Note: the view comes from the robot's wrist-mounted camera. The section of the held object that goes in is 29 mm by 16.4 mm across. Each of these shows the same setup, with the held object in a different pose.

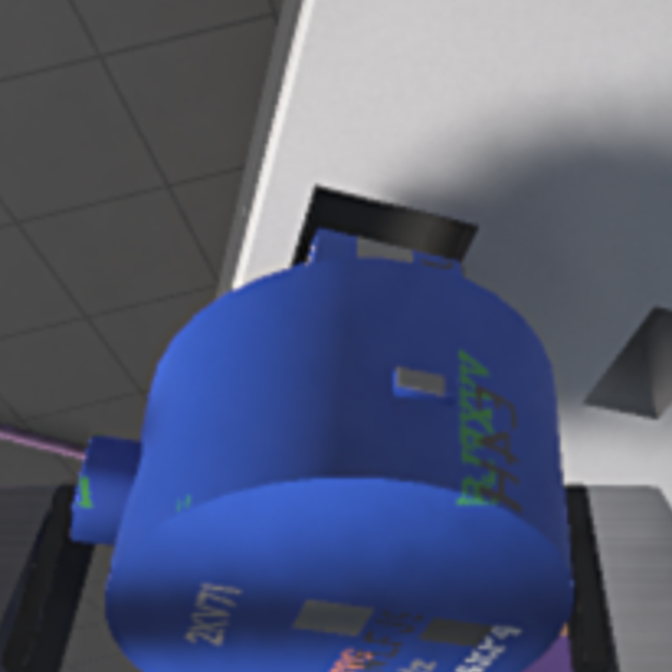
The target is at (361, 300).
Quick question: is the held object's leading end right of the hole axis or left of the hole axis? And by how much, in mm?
Left, 0.2 mm

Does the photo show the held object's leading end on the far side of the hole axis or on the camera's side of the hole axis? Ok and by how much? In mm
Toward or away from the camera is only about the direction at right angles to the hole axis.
0.0 mm

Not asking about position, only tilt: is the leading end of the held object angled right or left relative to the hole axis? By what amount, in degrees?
0°

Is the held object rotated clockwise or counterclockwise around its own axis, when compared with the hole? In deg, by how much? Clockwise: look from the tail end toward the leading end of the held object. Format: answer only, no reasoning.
0°

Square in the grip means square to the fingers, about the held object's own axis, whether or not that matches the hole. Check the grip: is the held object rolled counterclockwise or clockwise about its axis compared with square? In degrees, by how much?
Clockwise, 18°

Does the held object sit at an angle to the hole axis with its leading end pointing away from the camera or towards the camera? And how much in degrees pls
0°

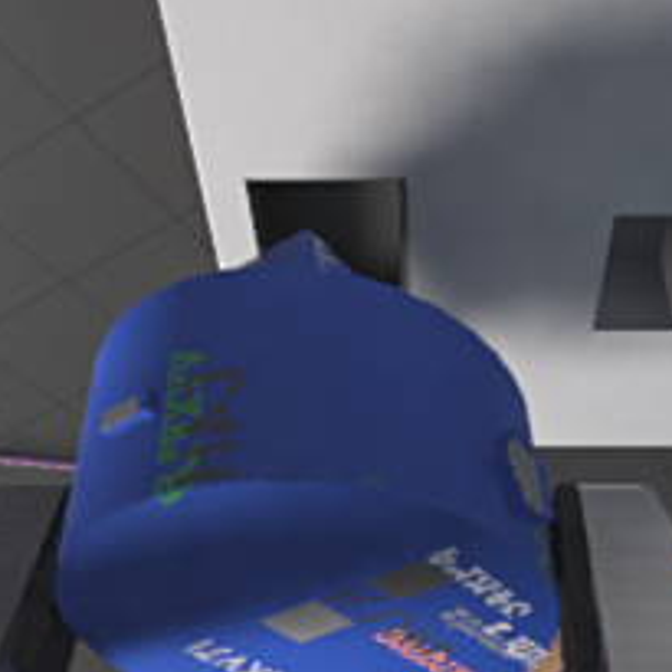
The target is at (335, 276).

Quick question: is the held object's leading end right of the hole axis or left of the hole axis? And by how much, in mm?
Left, 0.5 mm

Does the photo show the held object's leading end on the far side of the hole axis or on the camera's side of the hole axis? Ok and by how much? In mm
Camera's side, 2.0 mm

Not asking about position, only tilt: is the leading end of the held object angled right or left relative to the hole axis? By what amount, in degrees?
Left, 4°

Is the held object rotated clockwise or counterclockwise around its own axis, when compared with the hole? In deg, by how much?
Counterclockwise, 32°

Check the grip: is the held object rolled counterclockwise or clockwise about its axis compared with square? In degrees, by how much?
Counterclockwise, 32°

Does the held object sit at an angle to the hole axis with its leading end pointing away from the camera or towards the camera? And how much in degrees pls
Away, 1°

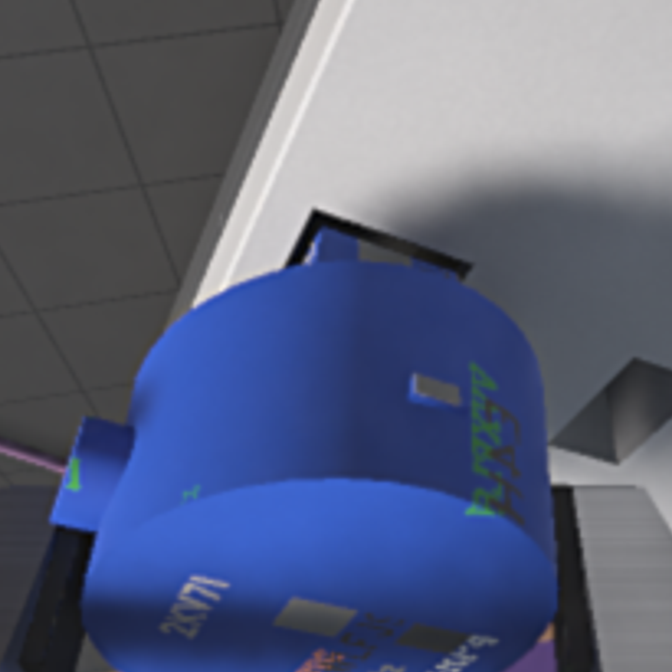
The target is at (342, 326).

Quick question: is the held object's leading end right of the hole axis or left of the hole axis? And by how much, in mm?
Right, 0.2 mm

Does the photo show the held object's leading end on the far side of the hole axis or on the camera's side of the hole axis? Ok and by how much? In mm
Far side, 0.1 mm

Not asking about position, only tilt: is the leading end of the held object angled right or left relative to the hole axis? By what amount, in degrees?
0°

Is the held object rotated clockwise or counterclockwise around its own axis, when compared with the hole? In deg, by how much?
0°

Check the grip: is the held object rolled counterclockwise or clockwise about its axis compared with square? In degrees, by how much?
Clockwise, 26°

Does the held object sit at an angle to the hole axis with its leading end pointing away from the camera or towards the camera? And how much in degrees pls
0°

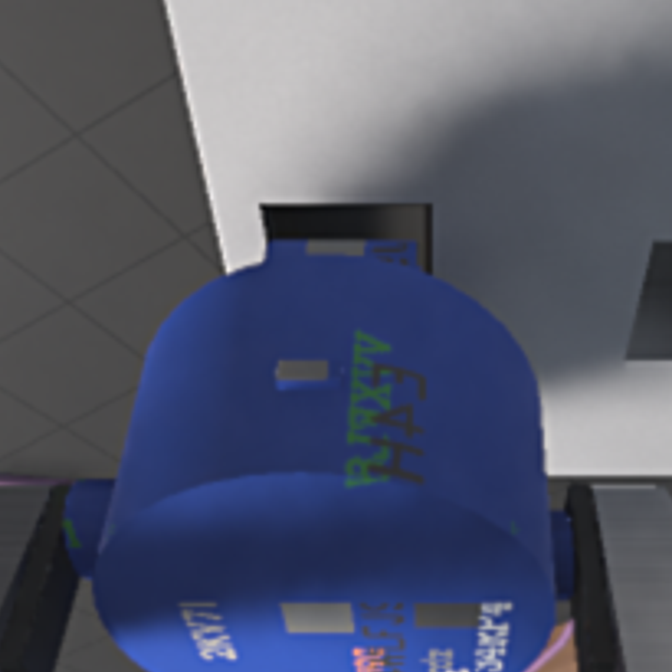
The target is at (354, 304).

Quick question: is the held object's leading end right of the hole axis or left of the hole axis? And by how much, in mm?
0.0 mm

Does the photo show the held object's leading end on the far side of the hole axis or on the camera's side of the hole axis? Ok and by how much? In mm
0.0 mm

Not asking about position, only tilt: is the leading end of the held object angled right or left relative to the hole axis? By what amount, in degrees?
0°

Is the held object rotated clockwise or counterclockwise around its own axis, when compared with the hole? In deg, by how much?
0°

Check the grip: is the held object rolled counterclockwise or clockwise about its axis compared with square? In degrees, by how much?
0°

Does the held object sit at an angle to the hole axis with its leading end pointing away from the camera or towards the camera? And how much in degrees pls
0°

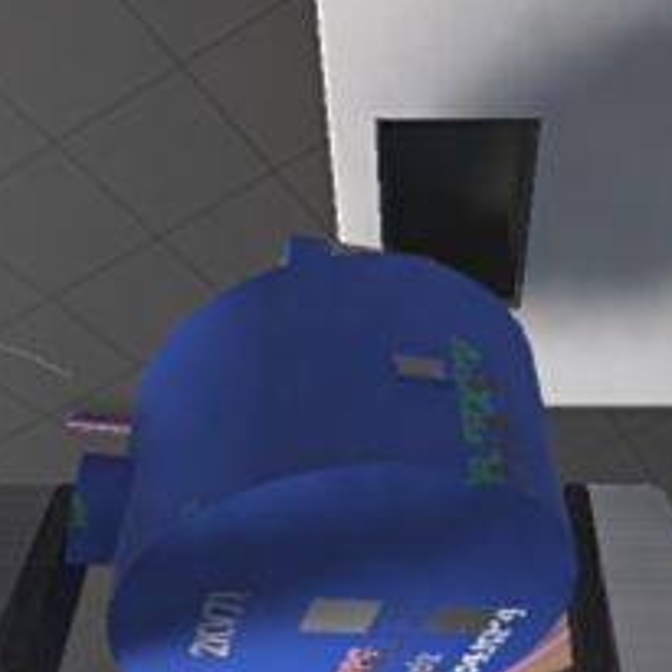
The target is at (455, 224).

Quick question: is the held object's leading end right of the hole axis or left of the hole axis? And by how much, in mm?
Left, 14.6 mm

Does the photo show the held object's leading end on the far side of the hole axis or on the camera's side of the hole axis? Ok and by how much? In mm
Far side, 5.1 mm

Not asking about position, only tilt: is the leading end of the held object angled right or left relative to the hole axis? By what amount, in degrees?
Left, 6°

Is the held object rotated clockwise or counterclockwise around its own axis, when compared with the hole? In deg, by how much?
Clockwise, 19°

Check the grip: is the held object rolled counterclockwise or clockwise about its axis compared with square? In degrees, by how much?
Clockwise, 19°

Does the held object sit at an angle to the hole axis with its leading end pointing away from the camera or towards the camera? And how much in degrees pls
Away, 1°

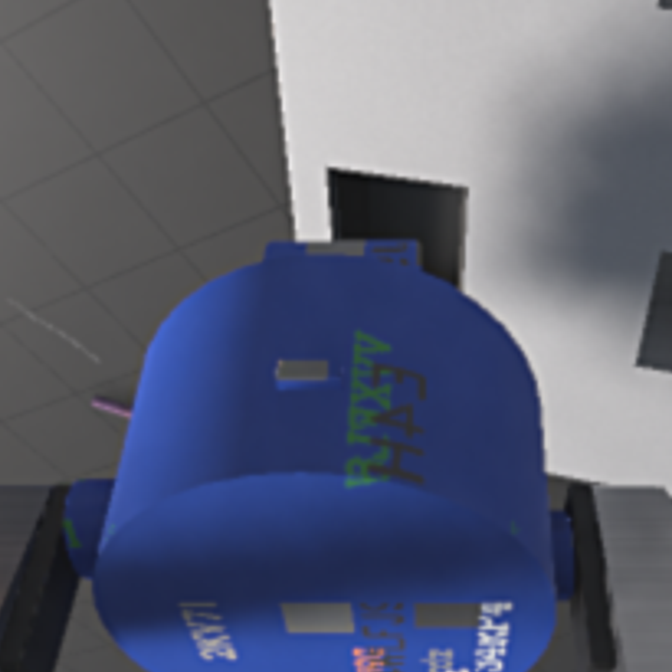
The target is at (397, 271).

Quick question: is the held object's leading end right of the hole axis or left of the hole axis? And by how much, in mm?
Left, 2.4 mm

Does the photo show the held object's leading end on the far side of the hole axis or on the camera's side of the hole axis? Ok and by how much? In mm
Camera's side, 6.7 mm

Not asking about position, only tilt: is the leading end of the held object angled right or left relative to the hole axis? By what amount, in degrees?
Left, 14°

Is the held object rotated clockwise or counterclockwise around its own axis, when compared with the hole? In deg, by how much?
0°

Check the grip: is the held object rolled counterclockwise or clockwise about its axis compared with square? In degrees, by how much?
0°

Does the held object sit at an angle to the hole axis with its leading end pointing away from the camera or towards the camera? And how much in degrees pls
0°

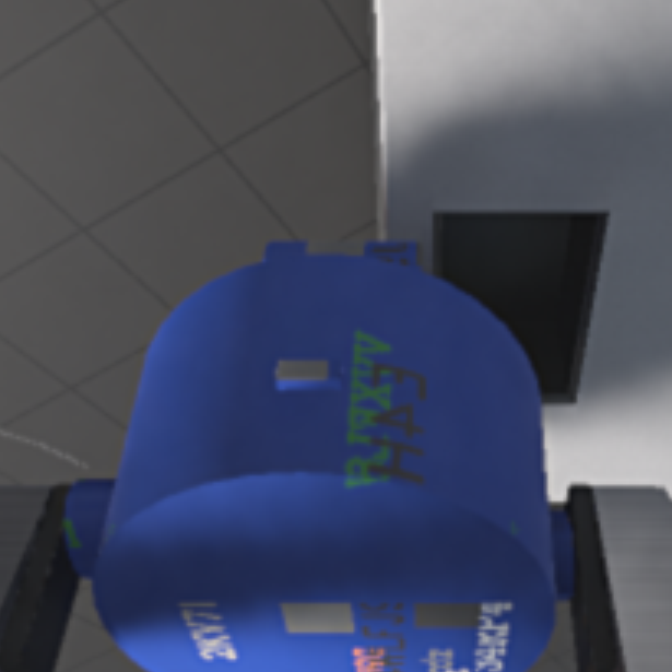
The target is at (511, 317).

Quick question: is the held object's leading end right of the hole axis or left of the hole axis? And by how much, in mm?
Left, 18.8 mm

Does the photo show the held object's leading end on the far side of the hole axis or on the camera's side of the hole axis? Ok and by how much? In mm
Far side, 0.3 mm

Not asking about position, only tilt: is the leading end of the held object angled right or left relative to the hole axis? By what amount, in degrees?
Right, 1°

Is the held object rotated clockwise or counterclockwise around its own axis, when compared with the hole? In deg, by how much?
0°

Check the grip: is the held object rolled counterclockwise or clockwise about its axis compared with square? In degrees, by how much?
0°

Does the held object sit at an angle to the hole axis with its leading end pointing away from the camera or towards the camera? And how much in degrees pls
Towards, 3°

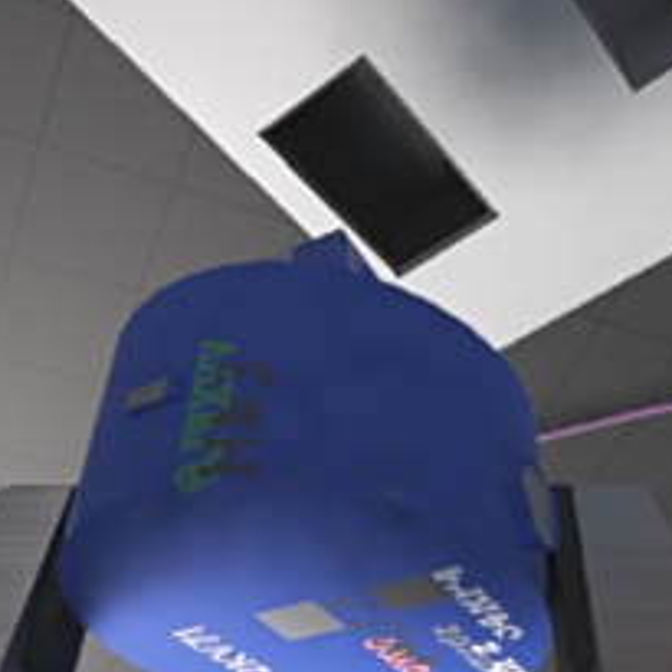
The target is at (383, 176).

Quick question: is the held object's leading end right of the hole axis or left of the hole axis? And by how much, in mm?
Left, 4.2 mm

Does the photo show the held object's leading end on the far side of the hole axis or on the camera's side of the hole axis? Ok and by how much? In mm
Far side, 3.5 mm

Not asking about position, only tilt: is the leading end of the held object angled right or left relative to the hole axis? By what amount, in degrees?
Right, 1°

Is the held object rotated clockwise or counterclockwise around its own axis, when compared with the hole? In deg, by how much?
Clockwise, 10°

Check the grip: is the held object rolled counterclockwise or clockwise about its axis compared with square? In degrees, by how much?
Counterclockwise, 26°

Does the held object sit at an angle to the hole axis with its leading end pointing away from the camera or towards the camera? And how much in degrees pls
Towards, 7°
